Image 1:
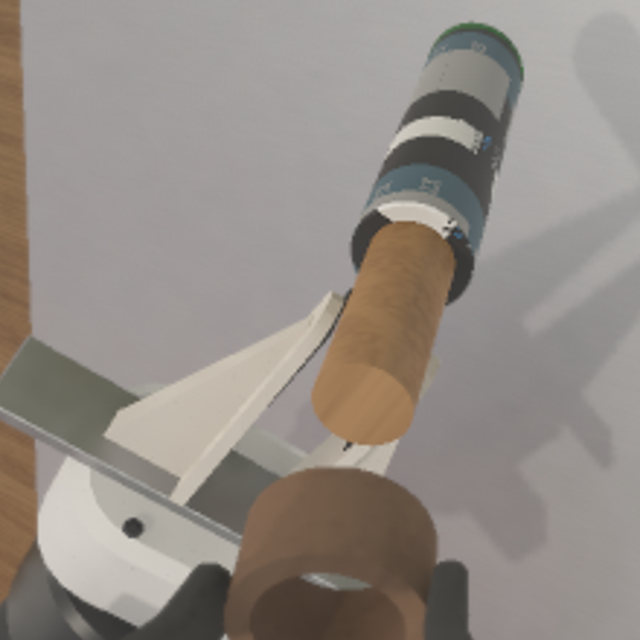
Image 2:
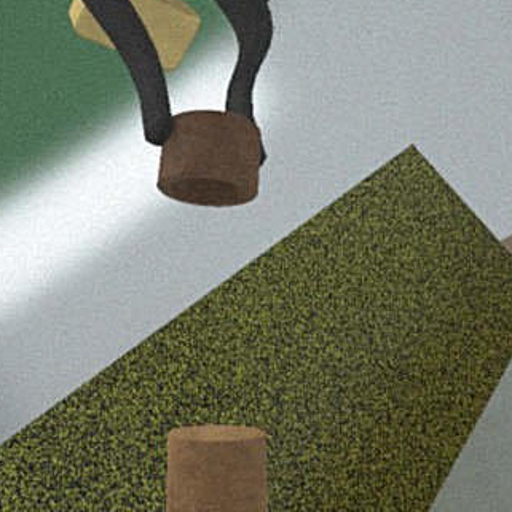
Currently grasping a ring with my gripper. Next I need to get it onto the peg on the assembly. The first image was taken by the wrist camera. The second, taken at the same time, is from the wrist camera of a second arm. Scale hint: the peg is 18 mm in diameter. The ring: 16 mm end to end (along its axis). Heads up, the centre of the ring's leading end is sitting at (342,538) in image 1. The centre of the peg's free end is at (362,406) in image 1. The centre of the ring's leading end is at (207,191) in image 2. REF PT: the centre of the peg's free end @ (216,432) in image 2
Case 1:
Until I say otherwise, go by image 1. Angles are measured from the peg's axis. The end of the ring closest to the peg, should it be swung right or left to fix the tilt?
It should be swung right.
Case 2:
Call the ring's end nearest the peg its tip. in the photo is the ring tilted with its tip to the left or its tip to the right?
left
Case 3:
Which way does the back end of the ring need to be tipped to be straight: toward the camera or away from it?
The back end needs to be tipped away from the camera.
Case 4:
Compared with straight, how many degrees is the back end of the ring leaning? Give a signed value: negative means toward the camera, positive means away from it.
-4°
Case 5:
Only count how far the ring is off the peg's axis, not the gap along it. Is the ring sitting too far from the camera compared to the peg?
No
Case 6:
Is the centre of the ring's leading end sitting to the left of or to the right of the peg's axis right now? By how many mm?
right, 3.3 mm
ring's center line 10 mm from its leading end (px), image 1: (334,593)
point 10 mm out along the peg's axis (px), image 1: (350,442)
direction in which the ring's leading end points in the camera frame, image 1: [-0.01, -0.66, 0.75]
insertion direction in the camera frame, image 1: [0.11, -0.68, 0.72]
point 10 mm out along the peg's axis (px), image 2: (216,374)
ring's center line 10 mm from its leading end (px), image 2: (210,153)
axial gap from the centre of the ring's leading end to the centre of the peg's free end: 50.0 mm
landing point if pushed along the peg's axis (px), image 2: (205,417)
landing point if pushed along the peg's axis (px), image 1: (410,324)
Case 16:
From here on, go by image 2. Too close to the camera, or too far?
Too far.
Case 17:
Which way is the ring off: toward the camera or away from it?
Away from the camera, 19.9 mm.
